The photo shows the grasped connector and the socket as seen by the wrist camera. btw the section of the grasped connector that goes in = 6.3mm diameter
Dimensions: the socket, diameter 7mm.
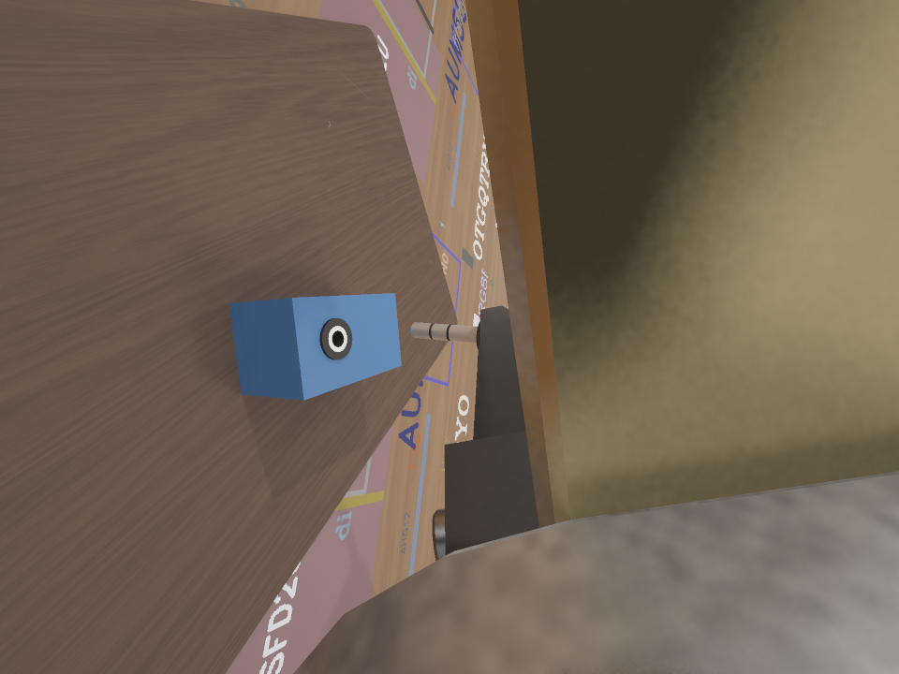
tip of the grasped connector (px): (413, 329)
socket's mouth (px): (338, 338)
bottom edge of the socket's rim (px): (338, 347)
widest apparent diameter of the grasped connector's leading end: 11 px
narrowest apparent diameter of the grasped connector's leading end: 6 px
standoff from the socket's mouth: 30 mm
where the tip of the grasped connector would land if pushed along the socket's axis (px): (356, 331)
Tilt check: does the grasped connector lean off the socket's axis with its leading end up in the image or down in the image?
up
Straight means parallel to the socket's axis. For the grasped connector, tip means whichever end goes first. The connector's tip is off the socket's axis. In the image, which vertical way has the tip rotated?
Up
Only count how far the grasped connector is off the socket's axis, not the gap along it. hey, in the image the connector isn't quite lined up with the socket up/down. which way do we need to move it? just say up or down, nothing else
down
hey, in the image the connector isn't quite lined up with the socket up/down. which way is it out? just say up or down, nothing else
up
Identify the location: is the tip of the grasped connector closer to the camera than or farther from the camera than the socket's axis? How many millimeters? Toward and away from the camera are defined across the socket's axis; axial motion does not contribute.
12 mm farther
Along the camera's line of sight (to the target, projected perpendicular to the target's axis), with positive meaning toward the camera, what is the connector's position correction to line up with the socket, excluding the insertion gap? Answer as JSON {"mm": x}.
{"mm": 12}
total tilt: 6 degrees
